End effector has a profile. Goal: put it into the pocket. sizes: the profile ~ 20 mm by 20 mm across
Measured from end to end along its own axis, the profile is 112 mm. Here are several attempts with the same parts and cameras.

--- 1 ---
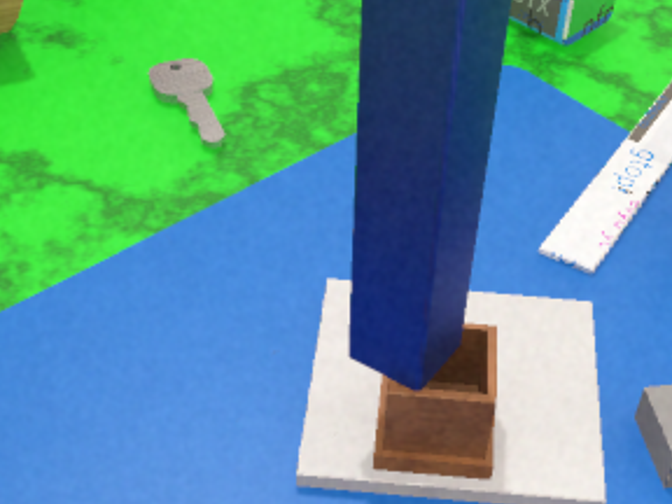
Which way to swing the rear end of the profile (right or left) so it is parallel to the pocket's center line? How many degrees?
0 deg
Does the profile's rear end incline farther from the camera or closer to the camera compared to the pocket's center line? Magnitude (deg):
0 deg
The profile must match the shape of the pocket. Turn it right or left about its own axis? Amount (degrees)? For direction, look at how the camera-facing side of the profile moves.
29 deg right
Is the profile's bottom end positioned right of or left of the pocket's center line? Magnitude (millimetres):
9.3 mm left
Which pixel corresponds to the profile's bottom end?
(405, 348)
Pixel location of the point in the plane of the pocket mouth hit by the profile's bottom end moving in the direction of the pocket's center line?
(405, 349)
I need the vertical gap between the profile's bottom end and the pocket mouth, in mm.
0.1

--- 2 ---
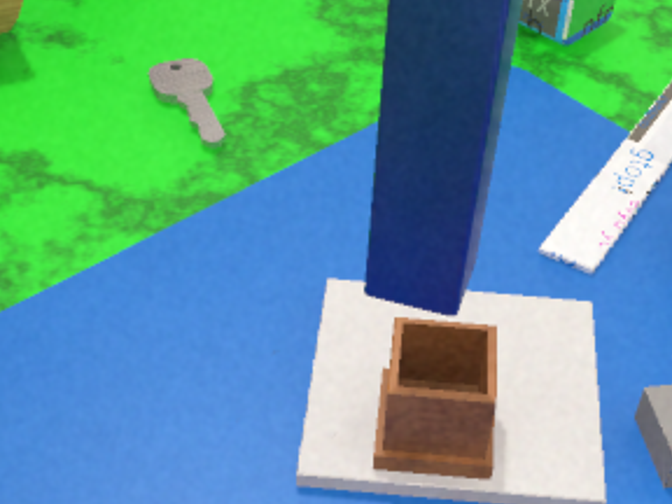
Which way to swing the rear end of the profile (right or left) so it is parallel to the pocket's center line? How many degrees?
1 deg left
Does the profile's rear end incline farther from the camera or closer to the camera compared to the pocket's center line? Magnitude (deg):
2 deg farther
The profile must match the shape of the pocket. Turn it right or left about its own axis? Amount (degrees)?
12 deg right
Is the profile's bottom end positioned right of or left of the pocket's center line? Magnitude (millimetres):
7.1 mm left
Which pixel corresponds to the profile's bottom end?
(421, 276)
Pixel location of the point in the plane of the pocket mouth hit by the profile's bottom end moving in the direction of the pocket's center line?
(411, 368)
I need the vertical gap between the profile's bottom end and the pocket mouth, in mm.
28.7

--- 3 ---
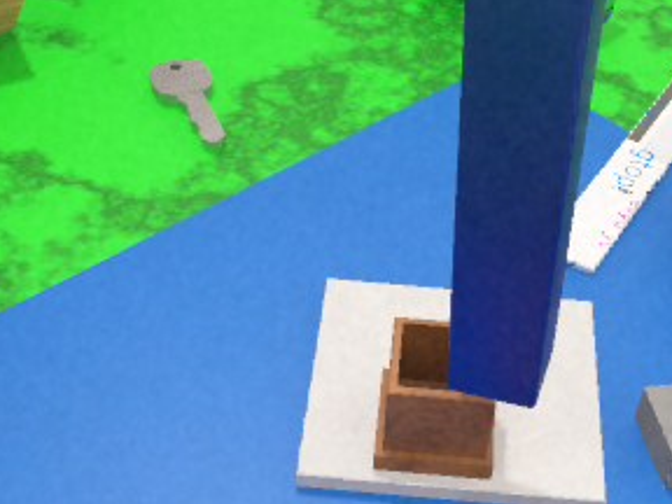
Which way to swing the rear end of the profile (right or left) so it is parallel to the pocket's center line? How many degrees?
4 deg right
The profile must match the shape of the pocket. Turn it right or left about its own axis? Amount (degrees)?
14 deg right
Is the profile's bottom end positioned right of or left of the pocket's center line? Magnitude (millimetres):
13.1 mm right
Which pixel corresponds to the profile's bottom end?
(500, 366)
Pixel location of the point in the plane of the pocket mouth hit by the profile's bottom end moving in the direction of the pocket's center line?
(495, 391)
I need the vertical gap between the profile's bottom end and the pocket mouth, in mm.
8.5

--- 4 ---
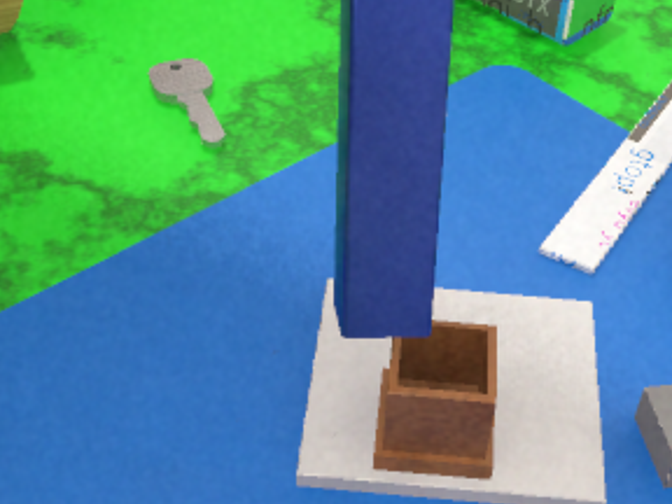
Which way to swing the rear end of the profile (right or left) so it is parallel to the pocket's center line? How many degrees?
2 deg right
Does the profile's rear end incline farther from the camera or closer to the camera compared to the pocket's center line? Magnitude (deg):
20 deg farther
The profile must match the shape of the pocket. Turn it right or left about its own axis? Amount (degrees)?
11 deg left
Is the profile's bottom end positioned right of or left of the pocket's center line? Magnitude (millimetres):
15.3 mm left
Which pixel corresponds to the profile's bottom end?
(381, 318)
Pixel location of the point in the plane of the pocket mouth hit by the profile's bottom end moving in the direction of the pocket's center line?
(379, 349)
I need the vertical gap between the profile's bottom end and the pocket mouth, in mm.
10.0

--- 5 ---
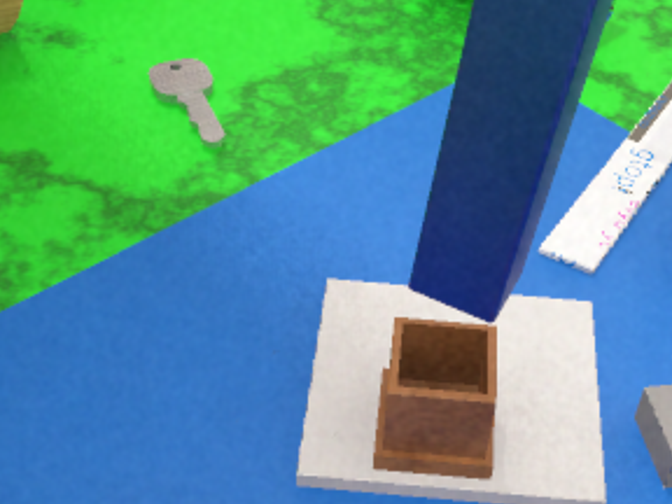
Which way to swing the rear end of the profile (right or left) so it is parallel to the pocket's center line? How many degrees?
6 deg left
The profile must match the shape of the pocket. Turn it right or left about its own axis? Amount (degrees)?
20 deg right
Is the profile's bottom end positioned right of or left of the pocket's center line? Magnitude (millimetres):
2.5 mm right
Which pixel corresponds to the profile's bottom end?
(466, 278)
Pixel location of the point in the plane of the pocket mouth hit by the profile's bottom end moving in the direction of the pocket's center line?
(454, 360)
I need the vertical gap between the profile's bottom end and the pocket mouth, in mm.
25.7

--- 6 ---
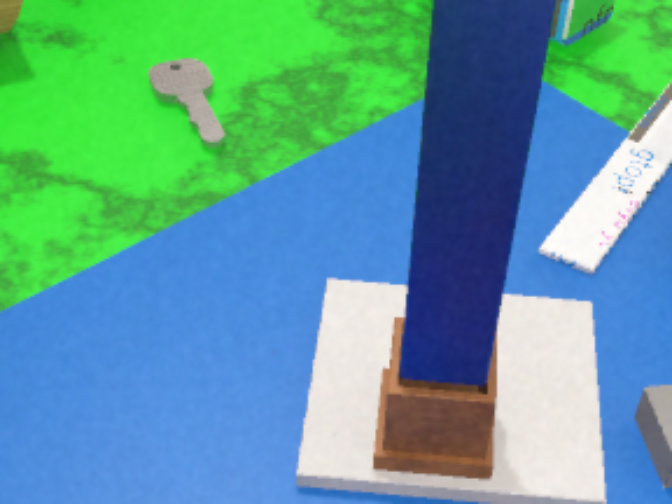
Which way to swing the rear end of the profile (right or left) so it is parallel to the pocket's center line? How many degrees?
0 deg
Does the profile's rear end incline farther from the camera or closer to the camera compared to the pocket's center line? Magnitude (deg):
0 deg
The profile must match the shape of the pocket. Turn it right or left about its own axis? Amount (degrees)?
0 deg
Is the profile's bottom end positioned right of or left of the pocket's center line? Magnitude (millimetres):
0.0 mm
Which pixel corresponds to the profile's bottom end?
(444, 350)
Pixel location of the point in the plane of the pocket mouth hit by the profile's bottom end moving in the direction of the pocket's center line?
(443, 357)
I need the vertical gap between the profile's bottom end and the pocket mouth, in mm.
2.3

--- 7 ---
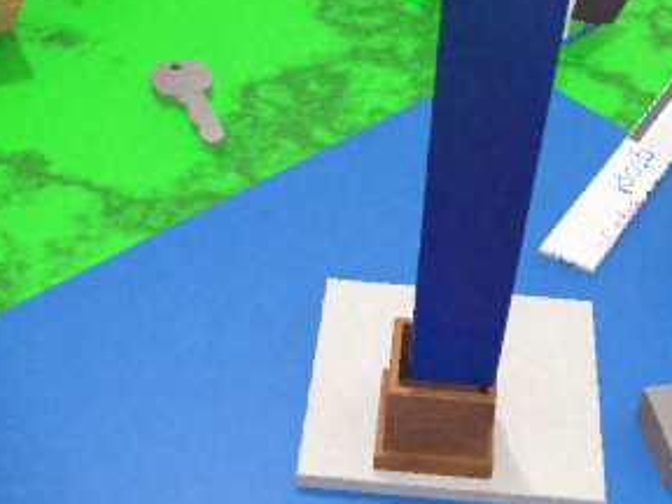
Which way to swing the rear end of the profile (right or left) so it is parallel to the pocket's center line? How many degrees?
0 deg
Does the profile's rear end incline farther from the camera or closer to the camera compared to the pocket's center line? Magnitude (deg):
4 deg closer
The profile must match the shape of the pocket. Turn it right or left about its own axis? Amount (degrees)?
0 deg
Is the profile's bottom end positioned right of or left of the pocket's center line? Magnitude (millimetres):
1.9 mm right
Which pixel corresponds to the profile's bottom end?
(453, 350)
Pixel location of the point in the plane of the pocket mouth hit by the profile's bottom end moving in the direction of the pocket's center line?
(452, 356)
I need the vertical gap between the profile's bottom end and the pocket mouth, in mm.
2.2

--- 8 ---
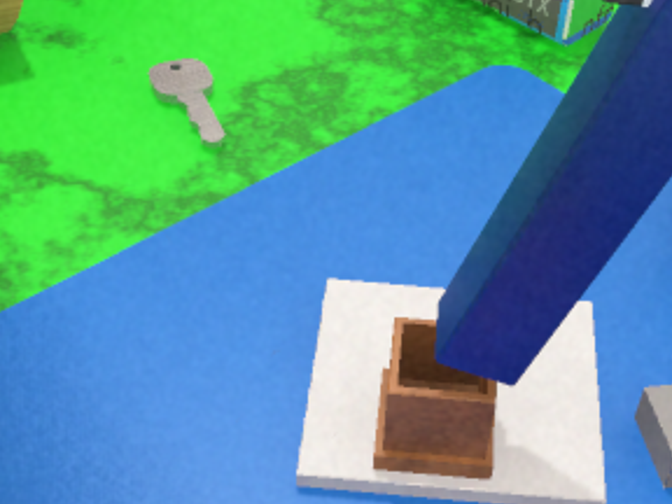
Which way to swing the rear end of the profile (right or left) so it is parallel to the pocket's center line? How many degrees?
19 deg left
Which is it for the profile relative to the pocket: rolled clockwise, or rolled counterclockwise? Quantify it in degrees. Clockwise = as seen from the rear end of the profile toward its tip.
1 deg counterclockwise
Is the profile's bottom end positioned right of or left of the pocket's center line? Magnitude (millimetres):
6.9 mm right
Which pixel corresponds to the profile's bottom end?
(476, 342)
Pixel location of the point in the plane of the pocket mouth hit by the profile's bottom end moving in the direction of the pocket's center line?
(473, 360)
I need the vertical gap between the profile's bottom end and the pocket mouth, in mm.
5.9
